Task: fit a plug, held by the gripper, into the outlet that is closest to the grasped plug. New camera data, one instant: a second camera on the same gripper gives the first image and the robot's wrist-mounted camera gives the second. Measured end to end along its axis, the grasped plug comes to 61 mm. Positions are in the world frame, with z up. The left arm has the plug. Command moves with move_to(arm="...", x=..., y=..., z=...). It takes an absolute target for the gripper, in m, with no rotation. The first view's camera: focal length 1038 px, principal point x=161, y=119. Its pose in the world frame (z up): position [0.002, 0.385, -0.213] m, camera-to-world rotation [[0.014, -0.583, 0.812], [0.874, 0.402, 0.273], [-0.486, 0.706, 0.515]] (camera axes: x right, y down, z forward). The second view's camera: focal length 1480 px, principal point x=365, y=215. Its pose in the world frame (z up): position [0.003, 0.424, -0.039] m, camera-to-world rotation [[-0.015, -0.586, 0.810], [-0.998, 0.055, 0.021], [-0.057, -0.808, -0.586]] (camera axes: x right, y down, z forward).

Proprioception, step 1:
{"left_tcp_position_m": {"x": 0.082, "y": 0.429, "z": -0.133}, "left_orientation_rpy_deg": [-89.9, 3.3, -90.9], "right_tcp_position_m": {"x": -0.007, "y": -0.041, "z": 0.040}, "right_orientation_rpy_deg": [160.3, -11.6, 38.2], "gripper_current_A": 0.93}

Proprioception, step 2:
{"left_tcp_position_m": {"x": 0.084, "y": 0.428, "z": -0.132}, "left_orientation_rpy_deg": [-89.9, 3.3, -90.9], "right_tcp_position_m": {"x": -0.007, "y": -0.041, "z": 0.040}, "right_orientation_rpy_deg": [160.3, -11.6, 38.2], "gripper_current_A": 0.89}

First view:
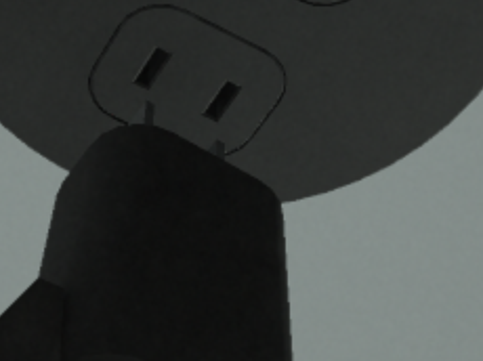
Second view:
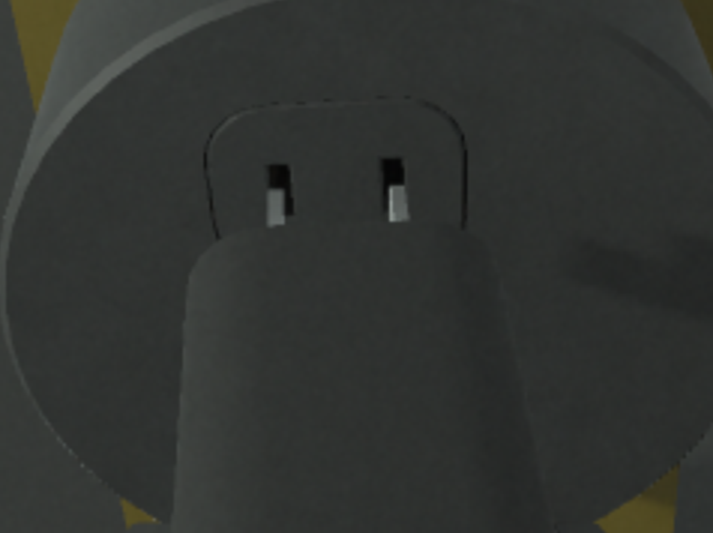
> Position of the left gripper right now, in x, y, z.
{"x": 0.084, "y": 0.428, "z": -0.132}

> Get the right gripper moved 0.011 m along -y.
move_to(arm="right", x=-0.007, y=-0.052, z=0.040)

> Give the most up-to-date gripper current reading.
0.89 A

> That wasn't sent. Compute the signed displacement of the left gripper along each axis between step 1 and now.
{"x": 0.002, "y": -0.001, "z": 0.001}
